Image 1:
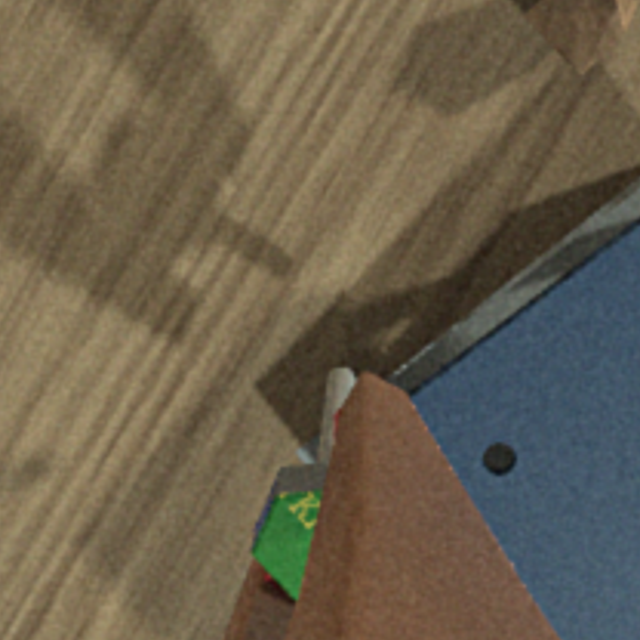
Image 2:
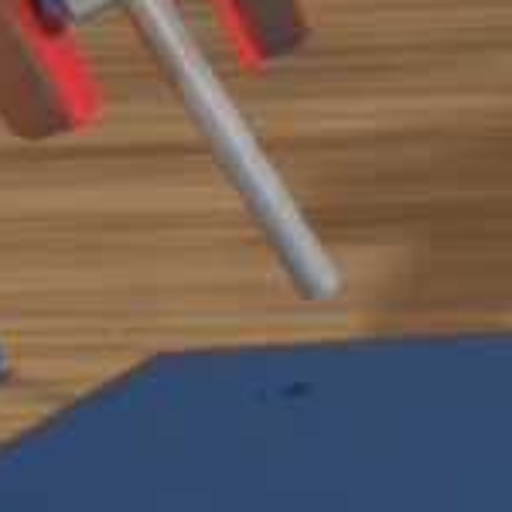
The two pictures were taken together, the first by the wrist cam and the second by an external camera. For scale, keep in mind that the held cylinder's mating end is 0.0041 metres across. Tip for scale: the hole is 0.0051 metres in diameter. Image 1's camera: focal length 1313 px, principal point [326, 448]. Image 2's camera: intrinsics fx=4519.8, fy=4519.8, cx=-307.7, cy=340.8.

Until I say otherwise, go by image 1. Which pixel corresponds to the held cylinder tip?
[341, 379]

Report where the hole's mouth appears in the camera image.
[499, 459]

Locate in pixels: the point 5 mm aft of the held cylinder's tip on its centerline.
[339, 395]

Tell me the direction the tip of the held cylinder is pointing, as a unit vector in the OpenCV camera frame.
[0.06, -0.49, 0.87]

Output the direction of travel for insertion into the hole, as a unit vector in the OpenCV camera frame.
[0.06, -0.21, 0.98]

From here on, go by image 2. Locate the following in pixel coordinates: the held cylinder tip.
[322, 289]

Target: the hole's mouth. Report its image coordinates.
[281, 393]

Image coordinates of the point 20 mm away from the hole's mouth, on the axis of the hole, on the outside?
[229, 189]

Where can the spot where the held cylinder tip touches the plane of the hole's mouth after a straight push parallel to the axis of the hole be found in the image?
[328, 312]

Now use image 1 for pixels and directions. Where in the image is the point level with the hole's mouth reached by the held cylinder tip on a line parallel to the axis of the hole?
[342, 377]

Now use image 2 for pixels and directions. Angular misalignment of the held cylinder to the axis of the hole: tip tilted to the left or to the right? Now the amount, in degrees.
Right, 17 degrees

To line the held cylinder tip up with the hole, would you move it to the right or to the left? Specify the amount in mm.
Left, 6.1 mm

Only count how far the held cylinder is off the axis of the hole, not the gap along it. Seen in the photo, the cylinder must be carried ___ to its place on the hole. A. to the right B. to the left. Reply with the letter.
B

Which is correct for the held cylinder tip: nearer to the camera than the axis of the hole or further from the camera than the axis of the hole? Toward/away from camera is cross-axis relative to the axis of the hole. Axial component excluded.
Further

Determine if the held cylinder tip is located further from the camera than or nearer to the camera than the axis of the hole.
Further

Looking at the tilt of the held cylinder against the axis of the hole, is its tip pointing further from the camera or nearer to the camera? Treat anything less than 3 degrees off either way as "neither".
Further

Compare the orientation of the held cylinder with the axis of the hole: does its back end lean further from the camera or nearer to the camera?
Nearer
